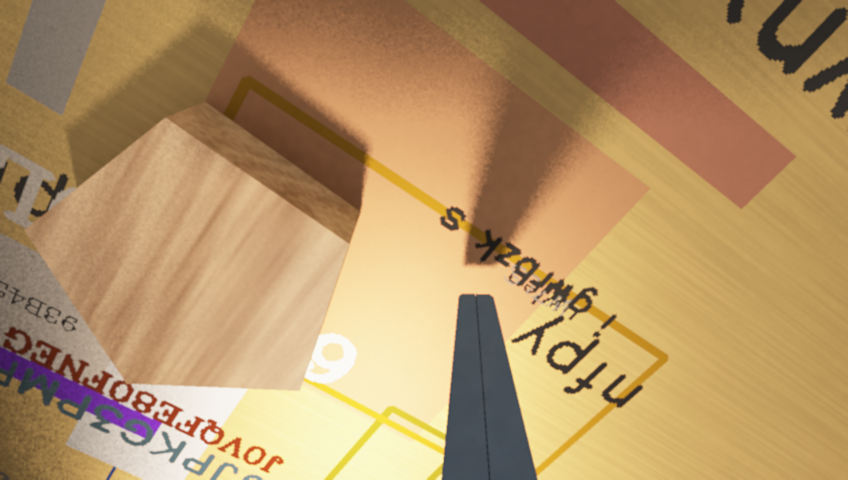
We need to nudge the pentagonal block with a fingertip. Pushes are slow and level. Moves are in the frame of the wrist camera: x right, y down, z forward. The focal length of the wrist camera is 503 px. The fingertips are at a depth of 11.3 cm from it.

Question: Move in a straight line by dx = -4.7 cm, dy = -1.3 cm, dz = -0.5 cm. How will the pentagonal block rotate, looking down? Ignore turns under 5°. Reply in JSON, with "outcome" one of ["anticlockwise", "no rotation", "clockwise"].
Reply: {"outcome": "anticlockwise"}

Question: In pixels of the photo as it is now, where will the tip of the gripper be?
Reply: (257, 241)

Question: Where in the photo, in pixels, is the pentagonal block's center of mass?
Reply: (211, 264)
